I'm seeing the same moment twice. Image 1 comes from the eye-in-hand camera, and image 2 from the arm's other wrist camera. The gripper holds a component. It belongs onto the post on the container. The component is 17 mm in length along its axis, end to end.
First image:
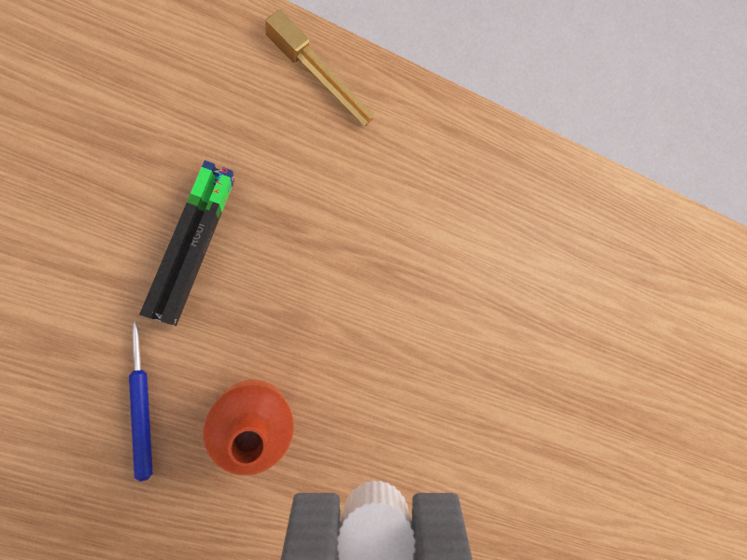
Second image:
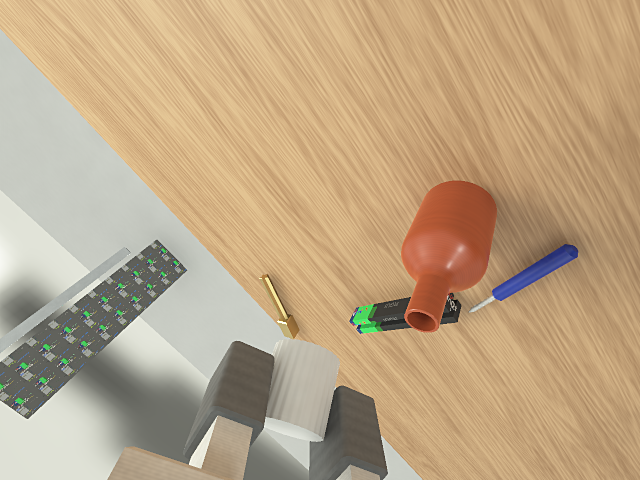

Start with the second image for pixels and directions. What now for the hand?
Swing the component's rear end 13° to the left and 6° nearer to the camera, pivoting on its leading end. Shift the component 25.6 mm to the right and 21.6 mm further from the camera. Then slide it straight on.
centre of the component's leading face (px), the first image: [375, 515]
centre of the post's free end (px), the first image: [247, 447]
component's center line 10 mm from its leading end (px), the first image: [376, 531]
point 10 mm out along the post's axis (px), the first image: [246, 454]
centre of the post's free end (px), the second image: [421, 321]
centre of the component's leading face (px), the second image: [307, 354]
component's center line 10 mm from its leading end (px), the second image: [295, 396]
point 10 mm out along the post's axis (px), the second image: [413, 344]
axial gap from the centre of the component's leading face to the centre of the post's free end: 40.1 mm
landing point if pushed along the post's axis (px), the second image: [366, 251]
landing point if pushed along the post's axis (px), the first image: [345, 473]
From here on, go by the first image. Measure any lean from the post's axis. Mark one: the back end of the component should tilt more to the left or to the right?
right
